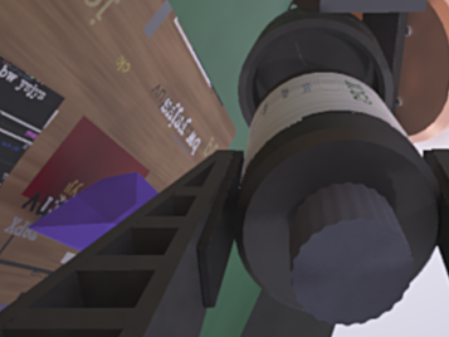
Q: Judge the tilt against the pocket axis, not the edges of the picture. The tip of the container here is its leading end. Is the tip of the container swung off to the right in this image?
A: No.

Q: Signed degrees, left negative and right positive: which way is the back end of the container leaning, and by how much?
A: +6°

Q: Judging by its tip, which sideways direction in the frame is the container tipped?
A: Left

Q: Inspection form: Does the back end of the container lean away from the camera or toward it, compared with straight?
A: The back end leans 5° toward the camera.

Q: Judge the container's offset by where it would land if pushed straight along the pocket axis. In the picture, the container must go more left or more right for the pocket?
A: More left

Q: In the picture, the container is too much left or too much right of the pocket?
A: Too much right

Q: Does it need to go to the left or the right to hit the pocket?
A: left

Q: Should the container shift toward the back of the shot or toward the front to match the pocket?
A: Toward the front
